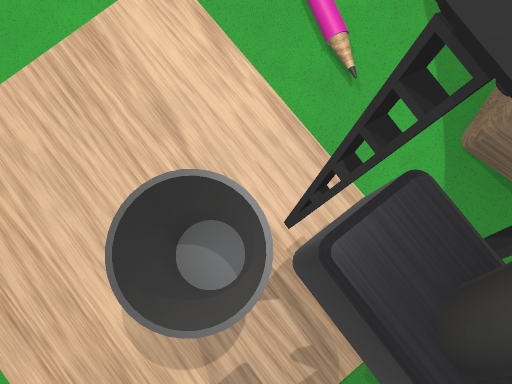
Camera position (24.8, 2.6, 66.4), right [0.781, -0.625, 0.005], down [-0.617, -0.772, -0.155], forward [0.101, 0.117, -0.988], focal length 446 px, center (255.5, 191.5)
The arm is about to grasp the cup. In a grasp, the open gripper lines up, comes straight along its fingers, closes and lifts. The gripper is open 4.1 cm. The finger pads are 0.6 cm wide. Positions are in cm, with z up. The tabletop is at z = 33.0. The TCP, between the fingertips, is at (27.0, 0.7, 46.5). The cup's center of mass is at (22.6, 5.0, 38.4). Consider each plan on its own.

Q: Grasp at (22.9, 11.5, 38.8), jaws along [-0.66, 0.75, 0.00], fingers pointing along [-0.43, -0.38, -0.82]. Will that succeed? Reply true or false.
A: false

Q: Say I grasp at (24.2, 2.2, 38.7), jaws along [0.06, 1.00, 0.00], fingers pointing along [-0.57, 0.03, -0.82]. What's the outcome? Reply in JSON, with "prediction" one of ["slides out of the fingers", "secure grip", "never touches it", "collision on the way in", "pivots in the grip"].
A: {"prediction": "collision on the way in"}

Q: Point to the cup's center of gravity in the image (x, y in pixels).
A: (202, 253)
